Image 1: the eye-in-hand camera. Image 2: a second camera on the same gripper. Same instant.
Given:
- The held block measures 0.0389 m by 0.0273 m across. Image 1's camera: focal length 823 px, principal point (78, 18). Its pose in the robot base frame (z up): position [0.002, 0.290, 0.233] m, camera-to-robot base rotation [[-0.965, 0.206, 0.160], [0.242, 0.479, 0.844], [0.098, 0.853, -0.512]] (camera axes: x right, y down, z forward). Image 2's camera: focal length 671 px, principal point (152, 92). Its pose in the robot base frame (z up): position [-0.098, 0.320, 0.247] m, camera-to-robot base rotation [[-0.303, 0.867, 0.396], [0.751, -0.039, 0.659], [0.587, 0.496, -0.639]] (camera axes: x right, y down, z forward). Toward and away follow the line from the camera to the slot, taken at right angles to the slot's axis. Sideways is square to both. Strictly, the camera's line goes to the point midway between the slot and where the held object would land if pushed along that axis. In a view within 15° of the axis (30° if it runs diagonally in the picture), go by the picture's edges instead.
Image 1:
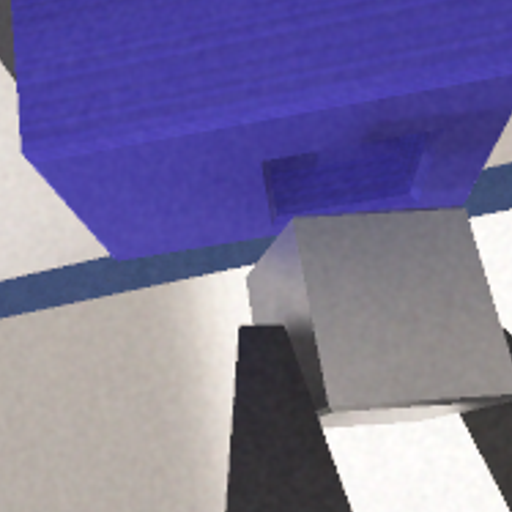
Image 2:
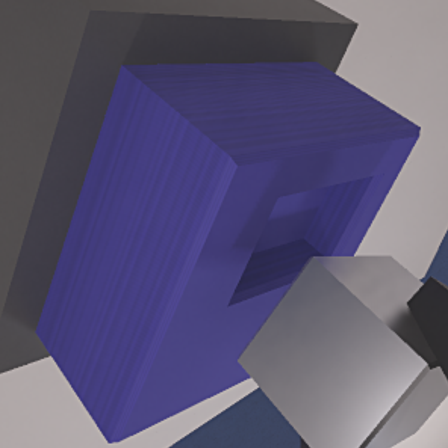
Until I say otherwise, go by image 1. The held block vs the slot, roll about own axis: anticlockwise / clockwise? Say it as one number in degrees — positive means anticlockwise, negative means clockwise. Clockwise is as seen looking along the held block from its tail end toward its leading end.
-15
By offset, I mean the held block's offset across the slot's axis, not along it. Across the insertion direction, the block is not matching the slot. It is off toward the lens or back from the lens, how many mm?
Toward the lens, 11.2 mm.
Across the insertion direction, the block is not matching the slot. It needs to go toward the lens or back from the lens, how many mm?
Back from the lens, 11.2 mm.
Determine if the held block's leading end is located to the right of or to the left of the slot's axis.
left
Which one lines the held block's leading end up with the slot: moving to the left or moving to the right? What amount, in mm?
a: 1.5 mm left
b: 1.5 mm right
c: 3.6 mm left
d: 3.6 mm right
d
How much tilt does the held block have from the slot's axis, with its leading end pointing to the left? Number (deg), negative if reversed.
-2
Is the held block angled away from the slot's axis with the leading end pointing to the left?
no
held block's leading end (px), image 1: (342, 242)
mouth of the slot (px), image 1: (347, 183)
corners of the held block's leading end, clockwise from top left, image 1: (295, 214), (458, 205), (379, 264), (249, 272)
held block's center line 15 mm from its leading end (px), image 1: (362, 332)
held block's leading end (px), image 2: (317, 301)
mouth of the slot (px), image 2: (309, 236)
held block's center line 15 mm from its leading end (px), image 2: (370, 354)
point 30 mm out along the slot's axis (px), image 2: (414, 326)
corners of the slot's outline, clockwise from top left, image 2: (280, 202), (378, 179), (333, 264), (233, 300)
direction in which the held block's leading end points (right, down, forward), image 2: [-0.58, -0.53, 0.62]
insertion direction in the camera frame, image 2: [-0.59, -0.50, 0.64]
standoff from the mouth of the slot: 13.5 mm
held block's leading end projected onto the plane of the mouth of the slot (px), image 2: (273, 261)
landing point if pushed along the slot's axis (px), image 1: (323, 169)
